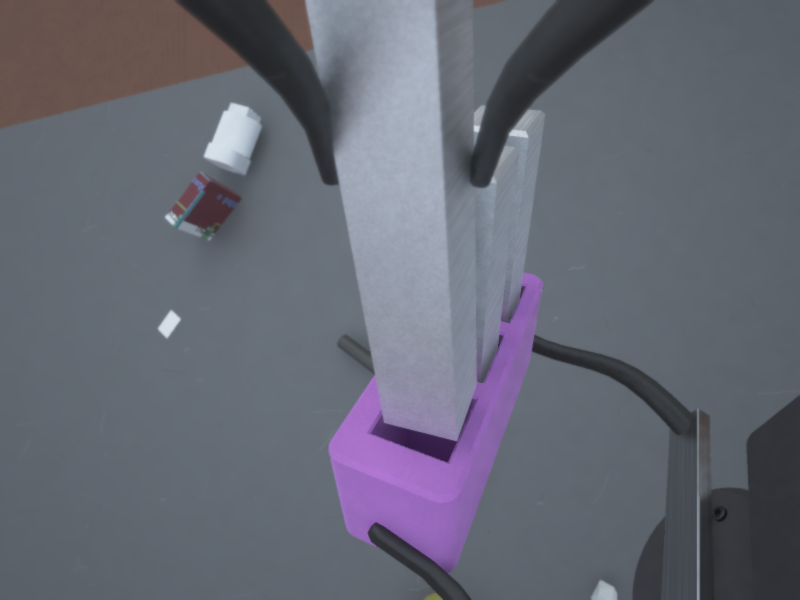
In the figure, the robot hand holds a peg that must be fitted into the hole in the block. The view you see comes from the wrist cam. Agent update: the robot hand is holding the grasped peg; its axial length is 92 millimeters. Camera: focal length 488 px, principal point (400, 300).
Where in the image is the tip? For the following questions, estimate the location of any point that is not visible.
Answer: (432, 406)
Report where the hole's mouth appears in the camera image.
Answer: (424, 414)
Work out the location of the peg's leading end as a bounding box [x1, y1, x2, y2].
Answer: [390, 377, 471, 439]
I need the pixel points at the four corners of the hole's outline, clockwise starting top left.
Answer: (404, 375), (475, 397), (448, 461), (370, 432)
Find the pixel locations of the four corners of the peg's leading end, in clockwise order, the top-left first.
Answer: (413, 377), (471, 389), (453, 439), (390, 423)
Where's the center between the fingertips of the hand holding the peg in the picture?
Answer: (406, 173)
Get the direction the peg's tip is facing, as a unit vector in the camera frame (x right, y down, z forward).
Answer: [0.10, 0.80, 0.60]
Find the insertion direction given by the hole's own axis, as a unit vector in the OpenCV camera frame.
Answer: [0.04, 0.78, 0.62]
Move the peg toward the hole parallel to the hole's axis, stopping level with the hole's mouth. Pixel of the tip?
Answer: (432, 414)
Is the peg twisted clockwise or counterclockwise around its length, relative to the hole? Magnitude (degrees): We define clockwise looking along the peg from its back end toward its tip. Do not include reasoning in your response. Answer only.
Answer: counterclockwise, 3.9 deg
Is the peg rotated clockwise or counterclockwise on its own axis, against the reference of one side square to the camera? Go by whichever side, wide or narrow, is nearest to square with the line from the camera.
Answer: clockwise
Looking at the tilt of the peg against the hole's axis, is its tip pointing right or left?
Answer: right
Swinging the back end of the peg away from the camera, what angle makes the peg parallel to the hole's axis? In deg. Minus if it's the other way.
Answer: -1.5
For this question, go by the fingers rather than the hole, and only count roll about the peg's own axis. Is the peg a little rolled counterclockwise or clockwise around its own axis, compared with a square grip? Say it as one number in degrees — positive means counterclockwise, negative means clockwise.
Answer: -20.4
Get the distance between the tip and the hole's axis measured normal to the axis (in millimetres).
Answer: 2 mm
